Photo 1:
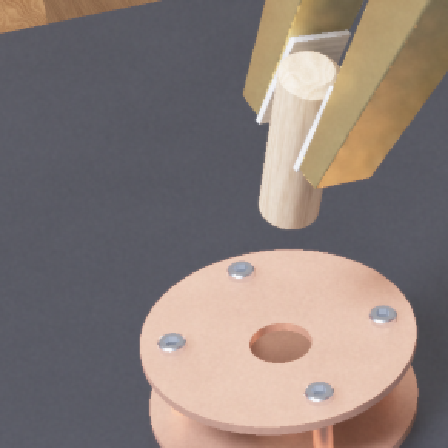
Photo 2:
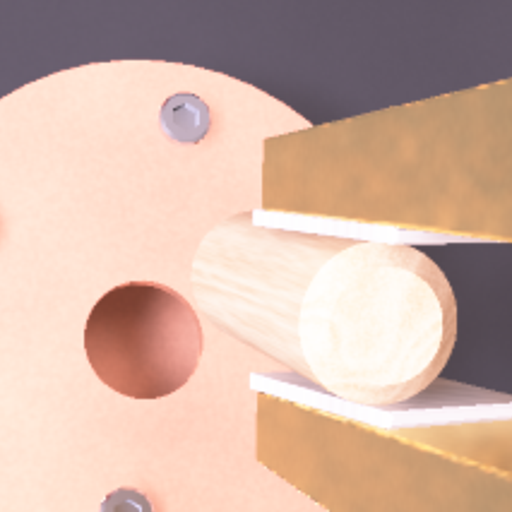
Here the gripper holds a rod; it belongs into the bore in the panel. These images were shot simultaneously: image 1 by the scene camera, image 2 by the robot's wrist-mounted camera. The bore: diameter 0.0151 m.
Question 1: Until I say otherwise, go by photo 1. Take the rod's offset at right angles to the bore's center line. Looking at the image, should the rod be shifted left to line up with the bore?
Yes
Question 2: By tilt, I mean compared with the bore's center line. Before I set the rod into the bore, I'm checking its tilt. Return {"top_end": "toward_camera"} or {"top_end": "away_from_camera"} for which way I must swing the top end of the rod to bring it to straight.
{"top_end": "away_from_camera"}
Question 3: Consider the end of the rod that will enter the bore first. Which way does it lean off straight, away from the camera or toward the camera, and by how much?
Away from the camera, 15°
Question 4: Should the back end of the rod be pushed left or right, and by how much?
Left, 9°
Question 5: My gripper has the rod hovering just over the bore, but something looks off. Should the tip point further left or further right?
Further right.
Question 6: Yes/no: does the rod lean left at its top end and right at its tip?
no
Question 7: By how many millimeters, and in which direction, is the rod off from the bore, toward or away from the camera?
2.8 mm away from the camera
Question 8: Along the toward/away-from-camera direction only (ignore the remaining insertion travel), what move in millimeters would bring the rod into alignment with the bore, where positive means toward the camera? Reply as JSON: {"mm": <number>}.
{"mm": 2.8}
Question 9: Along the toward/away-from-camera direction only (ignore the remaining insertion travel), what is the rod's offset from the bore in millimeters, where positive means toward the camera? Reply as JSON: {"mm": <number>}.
{"mm": -2.8}
